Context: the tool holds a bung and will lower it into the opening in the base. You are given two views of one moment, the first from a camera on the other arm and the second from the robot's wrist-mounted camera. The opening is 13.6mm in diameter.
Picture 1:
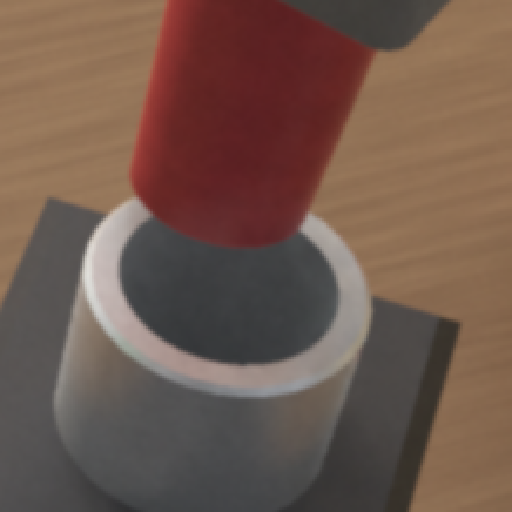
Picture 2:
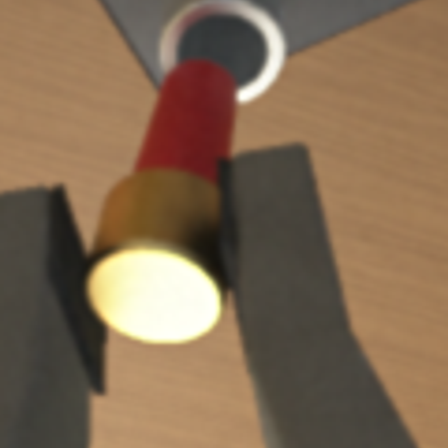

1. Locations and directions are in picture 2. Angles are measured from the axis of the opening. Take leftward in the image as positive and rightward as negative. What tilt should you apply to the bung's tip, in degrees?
8°

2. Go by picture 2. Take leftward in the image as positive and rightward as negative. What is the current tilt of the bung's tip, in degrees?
-8°

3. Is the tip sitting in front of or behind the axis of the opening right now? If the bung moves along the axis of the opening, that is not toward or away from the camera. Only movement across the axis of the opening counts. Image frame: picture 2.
Behind

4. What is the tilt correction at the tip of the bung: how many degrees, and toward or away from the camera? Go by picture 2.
2° away from the camera

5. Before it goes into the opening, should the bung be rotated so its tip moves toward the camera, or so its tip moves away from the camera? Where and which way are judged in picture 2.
It should be rotated so its tip moves away from the camera.
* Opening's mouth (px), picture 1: [228, 281]
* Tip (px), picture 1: [218, 189]
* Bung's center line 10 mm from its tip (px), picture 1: [261, 56]
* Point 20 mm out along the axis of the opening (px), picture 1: [297, 36]
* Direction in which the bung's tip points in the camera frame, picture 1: [-0.15, 0.72, 0.67]
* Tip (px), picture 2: [200, 92]
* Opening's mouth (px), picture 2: [222, 55]
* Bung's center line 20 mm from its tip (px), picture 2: [177, 190]
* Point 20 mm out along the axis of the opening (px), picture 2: [222, 148]
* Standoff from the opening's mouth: 2.6 mm
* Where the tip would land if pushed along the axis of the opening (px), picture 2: [200, 80]
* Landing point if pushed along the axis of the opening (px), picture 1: [210, 218]
